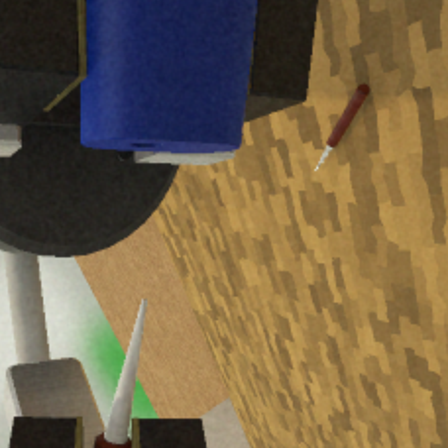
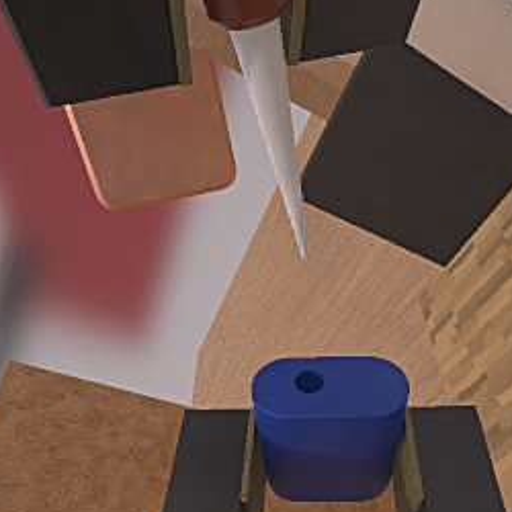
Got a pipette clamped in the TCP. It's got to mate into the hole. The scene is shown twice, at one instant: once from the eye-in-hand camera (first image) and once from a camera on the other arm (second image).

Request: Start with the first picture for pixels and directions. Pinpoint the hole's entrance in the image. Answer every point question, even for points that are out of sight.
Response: [146, 145]
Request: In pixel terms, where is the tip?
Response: [145, 299]
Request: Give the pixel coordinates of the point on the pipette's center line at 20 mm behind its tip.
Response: [124, 394]
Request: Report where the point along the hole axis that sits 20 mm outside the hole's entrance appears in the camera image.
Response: [140, 264]
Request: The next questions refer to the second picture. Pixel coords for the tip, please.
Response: [306, 256]
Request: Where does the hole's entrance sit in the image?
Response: [309, 381]
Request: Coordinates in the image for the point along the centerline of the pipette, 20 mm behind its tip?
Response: [276, 121]
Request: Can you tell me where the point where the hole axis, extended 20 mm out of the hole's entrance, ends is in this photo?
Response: [306, 299]
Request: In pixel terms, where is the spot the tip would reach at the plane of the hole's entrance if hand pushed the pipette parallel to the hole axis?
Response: [310, 372]
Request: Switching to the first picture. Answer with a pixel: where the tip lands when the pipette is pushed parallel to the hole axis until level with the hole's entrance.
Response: [152, 143]
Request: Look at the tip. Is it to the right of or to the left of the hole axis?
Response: right
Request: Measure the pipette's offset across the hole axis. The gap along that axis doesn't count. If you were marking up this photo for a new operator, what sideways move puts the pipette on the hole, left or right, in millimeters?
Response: Left, 1 mm
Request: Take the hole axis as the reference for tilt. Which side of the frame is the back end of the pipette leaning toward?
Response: Left
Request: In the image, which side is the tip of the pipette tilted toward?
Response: Right
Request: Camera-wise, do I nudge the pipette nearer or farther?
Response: farther
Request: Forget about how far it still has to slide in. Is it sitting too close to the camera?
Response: Yes
